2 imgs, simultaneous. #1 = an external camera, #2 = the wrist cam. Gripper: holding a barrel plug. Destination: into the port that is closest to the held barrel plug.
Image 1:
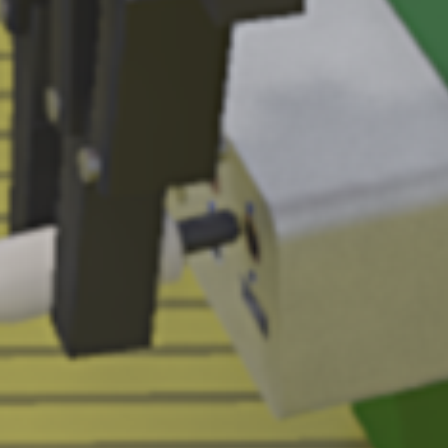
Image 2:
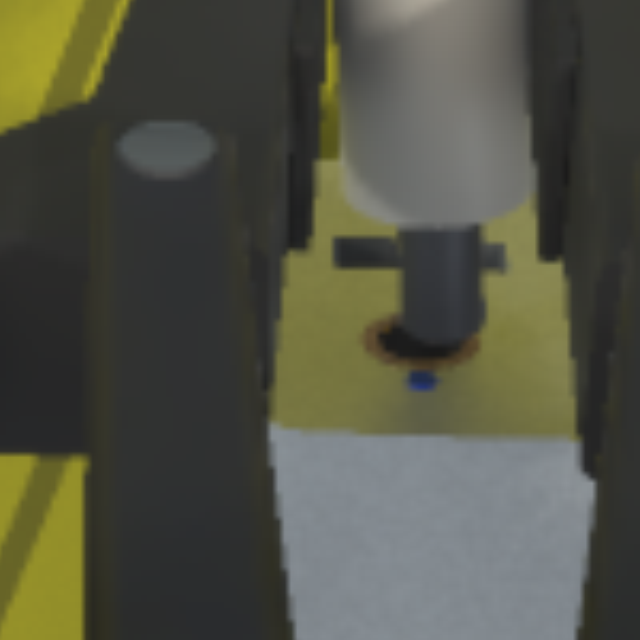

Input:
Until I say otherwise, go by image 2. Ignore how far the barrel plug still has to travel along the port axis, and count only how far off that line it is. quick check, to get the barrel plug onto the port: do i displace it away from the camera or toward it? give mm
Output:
away from the camera, 2.2 mm
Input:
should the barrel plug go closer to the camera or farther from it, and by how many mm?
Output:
farther from the camera, 2.2 mm
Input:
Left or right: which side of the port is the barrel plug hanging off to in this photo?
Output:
right
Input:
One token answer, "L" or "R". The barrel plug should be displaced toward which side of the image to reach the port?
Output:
L
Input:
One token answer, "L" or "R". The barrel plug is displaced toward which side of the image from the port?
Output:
R
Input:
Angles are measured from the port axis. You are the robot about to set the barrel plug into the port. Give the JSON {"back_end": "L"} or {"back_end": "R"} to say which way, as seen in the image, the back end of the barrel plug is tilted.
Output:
{"back_end": "L"}
